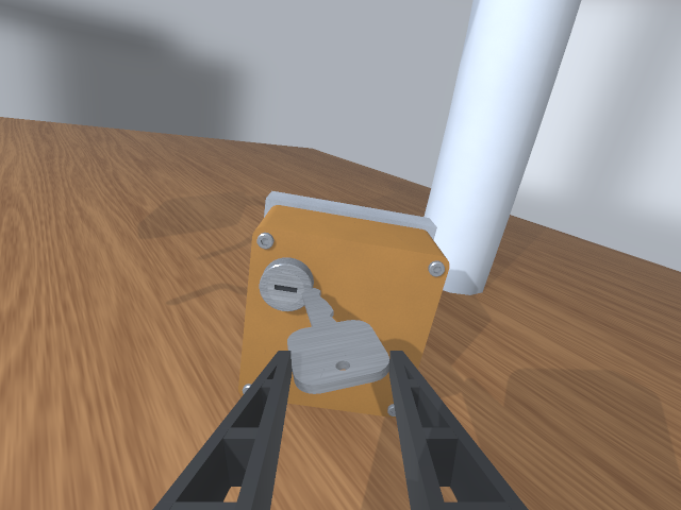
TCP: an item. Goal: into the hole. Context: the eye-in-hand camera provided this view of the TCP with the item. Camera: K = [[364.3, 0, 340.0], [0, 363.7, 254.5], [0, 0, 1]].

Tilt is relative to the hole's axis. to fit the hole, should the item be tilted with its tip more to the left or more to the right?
right
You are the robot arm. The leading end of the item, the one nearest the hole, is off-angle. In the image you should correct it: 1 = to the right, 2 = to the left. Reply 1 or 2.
1
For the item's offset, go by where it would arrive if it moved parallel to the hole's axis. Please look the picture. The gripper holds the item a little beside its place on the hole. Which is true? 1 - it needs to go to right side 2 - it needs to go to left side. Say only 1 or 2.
2
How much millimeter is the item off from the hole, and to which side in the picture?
10 mm to the right
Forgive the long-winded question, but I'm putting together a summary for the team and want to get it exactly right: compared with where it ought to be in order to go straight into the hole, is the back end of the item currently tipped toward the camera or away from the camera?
Toward
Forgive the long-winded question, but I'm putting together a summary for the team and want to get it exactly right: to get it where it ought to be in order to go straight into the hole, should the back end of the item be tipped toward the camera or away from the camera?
Away
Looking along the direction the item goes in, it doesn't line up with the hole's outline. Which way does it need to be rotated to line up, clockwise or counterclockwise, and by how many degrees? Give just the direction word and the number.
clockwise 12.7
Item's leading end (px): (311, 290)
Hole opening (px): (285, 288)
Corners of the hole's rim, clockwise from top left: (274, 284), (297, 288), (296, 292), (274, 289)
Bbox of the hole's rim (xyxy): [274, 284, 297, 292]
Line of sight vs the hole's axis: 28.1 degrees
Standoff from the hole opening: 1 mm
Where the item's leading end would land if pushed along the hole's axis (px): (312, 289)
